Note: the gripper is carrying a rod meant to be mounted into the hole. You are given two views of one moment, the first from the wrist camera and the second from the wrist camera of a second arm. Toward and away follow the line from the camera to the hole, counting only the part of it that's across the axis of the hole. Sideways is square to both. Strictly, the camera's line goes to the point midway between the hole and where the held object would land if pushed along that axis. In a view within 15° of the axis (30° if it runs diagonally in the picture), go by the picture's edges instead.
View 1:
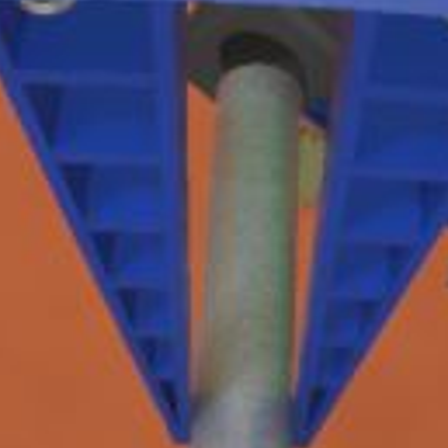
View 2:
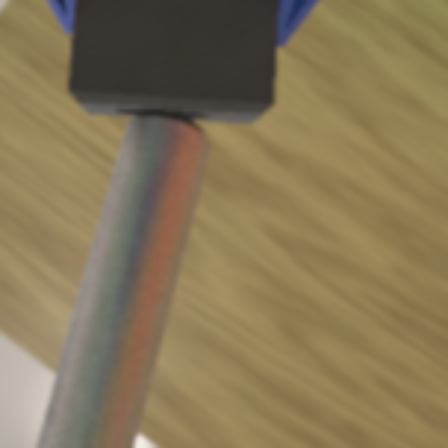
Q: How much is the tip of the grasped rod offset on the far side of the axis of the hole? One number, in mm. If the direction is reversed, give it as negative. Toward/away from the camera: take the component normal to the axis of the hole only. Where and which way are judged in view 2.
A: -2.2
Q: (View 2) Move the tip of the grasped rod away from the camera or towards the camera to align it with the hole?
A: away
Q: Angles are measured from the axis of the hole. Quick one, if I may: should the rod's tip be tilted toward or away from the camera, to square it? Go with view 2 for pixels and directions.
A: Toward
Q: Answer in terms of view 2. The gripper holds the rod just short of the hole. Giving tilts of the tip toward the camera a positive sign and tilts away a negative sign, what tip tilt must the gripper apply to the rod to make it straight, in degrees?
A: +16.3°
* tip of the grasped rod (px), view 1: (260, 85)
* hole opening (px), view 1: (261, 66)
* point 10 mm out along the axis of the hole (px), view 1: (241, 102)
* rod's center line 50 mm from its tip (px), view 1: (247, 304)
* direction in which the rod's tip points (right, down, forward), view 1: [0.01, -0.89, 0.45]
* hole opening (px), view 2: (162, 113)
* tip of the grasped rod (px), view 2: (172, 125)
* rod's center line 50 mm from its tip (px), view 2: (101, 388)
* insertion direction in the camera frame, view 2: [0.05, -0.98, 0.21]
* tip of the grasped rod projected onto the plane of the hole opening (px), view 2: (173, 113)
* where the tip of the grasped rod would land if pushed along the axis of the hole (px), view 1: (264, 78)
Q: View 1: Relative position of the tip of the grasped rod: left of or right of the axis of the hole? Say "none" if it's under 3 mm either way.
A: none
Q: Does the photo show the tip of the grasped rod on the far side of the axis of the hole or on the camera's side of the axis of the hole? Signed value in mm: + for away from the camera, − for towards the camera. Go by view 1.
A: 2.6
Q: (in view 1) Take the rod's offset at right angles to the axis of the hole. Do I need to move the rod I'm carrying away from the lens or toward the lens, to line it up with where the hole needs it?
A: I need to move it toward the lens.
